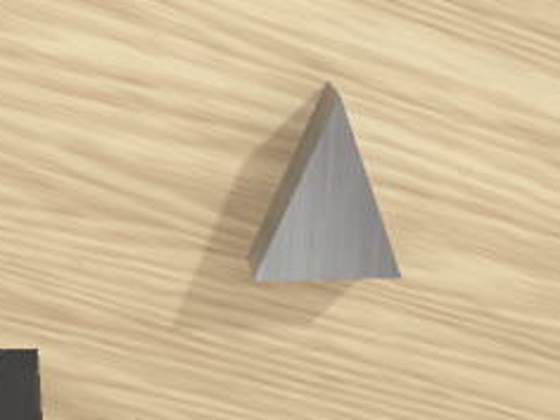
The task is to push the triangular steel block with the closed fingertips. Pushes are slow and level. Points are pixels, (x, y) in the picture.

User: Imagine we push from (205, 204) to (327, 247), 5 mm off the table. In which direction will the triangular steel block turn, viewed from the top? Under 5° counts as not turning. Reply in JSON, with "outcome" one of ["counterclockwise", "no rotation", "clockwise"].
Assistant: {"outcome": "counterclockwise"}
